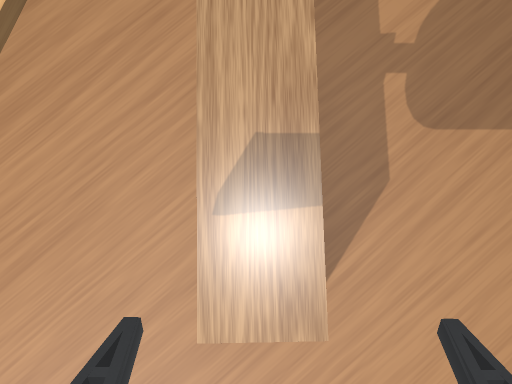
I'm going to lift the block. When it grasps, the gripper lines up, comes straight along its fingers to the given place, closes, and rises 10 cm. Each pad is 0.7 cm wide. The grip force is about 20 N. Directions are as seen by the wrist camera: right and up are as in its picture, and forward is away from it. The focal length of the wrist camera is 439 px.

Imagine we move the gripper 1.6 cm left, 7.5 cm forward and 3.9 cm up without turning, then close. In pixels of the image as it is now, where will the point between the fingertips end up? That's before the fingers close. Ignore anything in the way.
(248, 206)

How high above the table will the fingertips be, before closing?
7.2 cm

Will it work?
Yes

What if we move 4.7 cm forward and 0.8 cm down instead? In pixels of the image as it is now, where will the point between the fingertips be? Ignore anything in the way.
(281, 312)

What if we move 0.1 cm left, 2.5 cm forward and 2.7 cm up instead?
(282, 240)
